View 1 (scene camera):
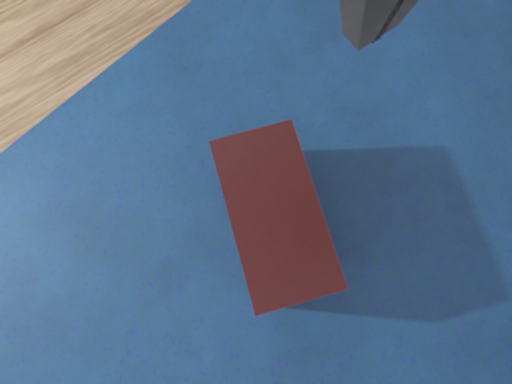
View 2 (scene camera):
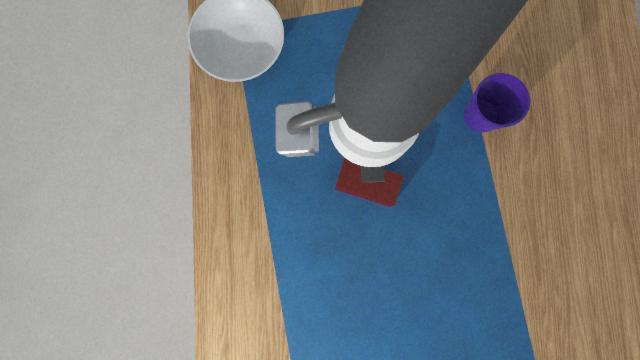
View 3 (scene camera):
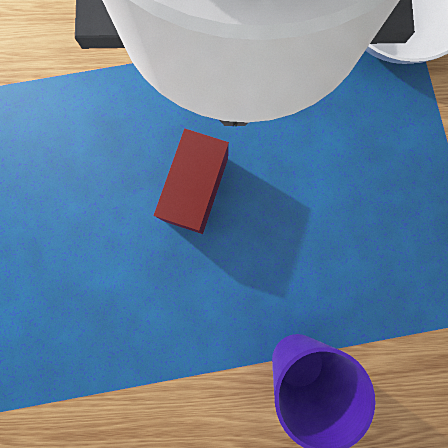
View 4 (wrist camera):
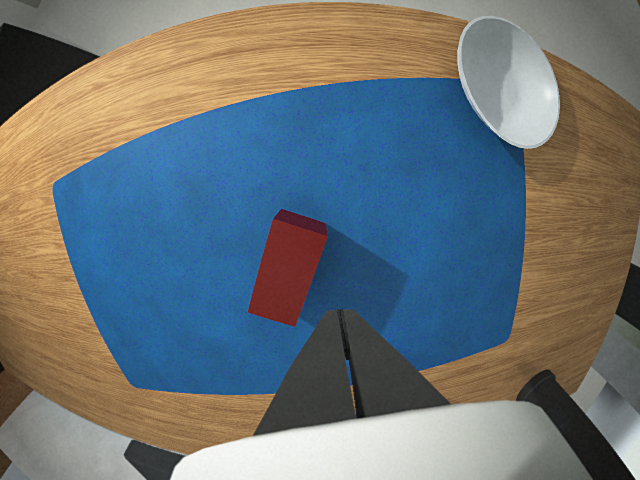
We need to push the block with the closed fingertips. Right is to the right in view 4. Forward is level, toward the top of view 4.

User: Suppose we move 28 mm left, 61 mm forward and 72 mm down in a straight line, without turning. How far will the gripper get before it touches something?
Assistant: All the way
